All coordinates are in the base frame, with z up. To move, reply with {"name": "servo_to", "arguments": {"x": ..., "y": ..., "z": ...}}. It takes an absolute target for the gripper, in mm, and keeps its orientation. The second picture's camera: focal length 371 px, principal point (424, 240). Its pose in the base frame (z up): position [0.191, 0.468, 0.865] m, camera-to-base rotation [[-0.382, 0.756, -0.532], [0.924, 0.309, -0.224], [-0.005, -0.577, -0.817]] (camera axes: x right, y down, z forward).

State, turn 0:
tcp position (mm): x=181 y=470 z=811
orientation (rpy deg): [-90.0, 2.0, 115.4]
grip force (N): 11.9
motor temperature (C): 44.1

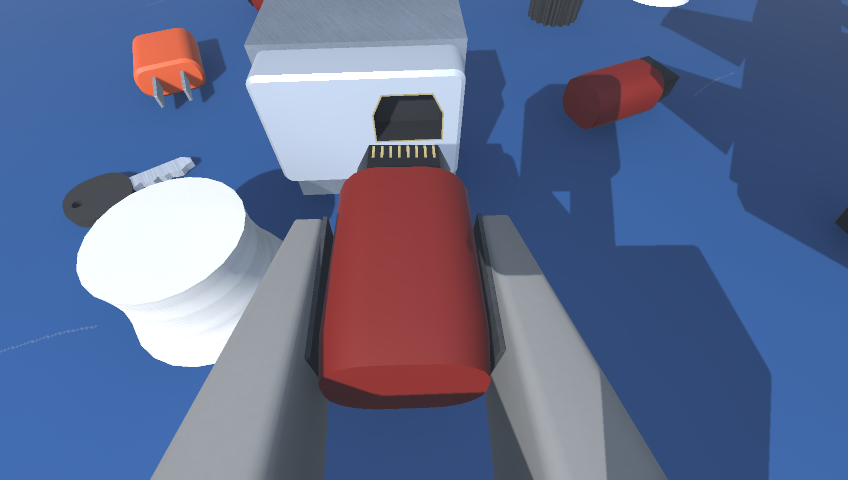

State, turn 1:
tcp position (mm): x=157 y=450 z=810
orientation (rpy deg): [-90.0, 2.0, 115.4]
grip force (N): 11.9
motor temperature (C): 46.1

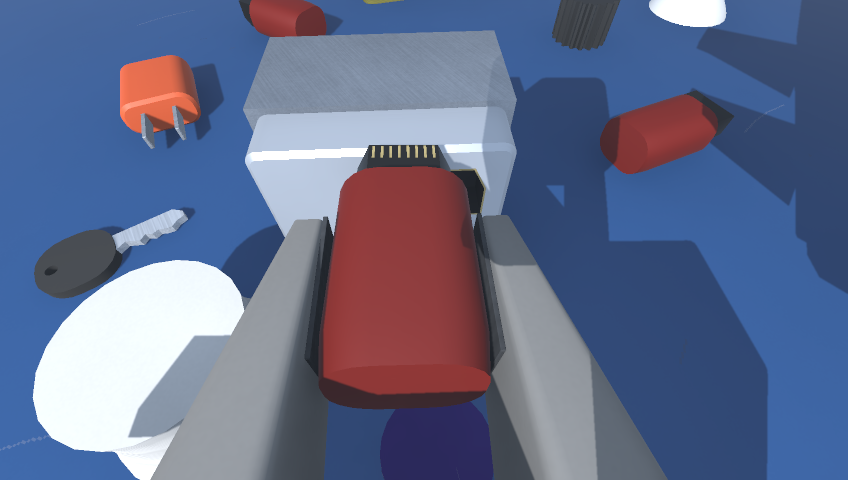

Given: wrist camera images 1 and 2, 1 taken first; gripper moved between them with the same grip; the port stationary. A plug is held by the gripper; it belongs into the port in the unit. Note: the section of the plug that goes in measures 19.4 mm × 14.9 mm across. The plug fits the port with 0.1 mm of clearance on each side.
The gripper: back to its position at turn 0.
{"name": "servo_to", "arguments": {"x": 181, "y": 470, "z": 811}}
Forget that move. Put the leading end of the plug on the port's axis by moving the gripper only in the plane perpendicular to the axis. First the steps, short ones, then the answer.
Now at x=157 y=450 z=810
Move by x=-4 y=8 z=-10
x: 157 - 4 = 153
y: 450 + 8 = 458
z: 810 - 10 = 800
Answer: {"name": "servo_to", "arguments": {"x": 153, "y": 458, "z": 800}}
